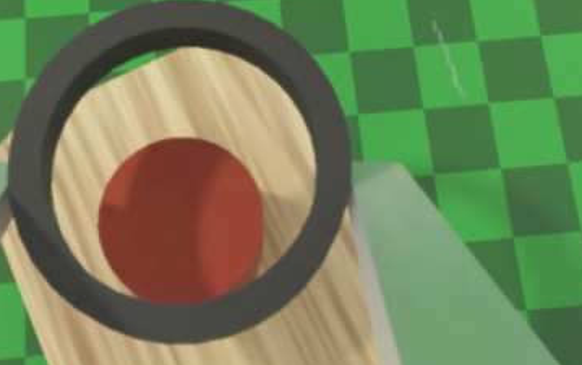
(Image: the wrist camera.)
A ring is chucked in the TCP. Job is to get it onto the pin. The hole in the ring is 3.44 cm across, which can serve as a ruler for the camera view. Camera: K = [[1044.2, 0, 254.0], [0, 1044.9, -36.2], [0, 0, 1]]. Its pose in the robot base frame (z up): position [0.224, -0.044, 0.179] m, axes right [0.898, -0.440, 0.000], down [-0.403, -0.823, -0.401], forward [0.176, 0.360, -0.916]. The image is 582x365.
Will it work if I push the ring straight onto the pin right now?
Yes. It's lined up and straight, so push it straight on.
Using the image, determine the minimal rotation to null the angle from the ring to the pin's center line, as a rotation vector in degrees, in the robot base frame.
[0, 0, 0]
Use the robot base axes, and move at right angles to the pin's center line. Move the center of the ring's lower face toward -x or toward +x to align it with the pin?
-x
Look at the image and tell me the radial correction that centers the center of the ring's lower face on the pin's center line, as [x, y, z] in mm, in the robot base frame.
[-2.6, -2.6, 0.0]
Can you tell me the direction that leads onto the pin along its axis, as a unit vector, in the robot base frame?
[0.00, 0.00, -1.00]
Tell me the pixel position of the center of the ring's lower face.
[184, 172]
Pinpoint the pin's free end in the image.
[180, 218]
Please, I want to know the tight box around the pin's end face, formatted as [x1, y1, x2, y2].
[97, 137, 263, 305]
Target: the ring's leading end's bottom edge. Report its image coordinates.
[179, 345]
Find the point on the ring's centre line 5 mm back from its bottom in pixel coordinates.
[181, 163]
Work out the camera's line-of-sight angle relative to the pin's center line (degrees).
11 degrees
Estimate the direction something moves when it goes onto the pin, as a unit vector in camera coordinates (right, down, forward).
[0.00, 0.40, 0.92]
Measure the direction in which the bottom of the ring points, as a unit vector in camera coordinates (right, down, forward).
[0.00, 0.40, 0.92]
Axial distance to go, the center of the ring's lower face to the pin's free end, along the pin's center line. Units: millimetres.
Hard to tell from nearly end-on: about 7 to 23 mm. A look from the side would settle it.
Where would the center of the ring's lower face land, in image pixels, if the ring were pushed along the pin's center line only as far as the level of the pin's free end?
[190, 193]
